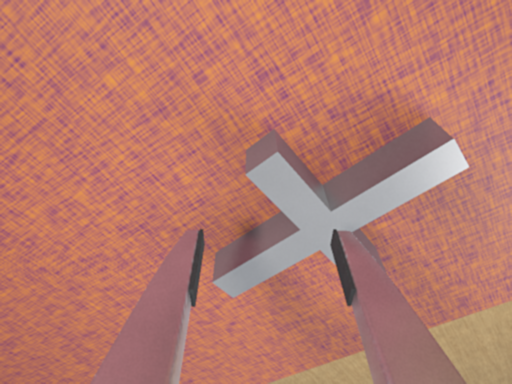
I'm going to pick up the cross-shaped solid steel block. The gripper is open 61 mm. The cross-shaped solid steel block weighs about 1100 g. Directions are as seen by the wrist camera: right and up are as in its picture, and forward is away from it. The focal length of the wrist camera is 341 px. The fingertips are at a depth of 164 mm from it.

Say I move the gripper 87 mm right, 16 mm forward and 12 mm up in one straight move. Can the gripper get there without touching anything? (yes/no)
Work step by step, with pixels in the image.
Path of the gripper's tip: (268, 236) to (431, 210)
Height above the table: 53 mm to 34 mm
Nothing is in the way.
Answer: yes

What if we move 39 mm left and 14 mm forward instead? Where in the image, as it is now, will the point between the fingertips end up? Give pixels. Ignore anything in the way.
(191, 233)

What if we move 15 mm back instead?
(269, 241)
